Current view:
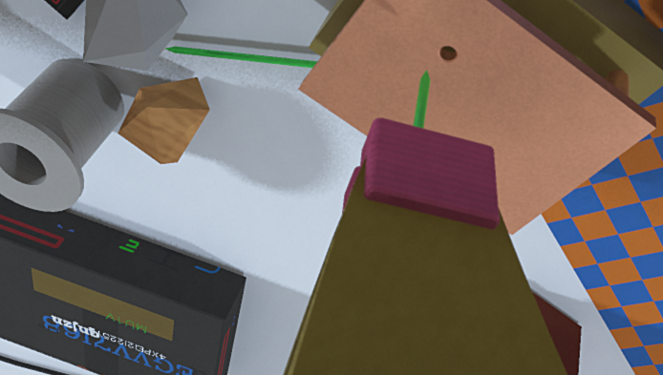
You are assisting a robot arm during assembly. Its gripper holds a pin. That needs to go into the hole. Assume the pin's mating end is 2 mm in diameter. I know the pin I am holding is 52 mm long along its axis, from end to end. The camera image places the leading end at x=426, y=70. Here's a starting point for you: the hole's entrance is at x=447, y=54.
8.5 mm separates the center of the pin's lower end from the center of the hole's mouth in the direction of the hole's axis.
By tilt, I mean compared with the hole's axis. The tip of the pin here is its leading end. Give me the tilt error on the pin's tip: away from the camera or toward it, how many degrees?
Toward the camera, 2°
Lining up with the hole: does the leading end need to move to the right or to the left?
right
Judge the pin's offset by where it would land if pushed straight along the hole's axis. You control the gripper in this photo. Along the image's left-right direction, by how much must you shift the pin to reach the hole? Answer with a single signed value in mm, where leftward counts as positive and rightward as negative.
-3 mm
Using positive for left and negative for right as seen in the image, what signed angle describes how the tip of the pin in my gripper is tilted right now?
7°
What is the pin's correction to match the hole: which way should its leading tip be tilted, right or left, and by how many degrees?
Right, 7 degrees
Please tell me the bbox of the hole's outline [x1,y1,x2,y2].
[439, 46, 456, 61]
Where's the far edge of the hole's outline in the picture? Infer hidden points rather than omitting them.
x=445, y=60
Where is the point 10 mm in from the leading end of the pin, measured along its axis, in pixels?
x=421, y=103
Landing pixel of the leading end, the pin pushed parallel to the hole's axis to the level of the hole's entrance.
x=435, y=47
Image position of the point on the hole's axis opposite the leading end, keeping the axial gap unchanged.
x=439, y=77
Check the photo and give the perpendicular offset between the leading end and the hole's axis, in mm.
3
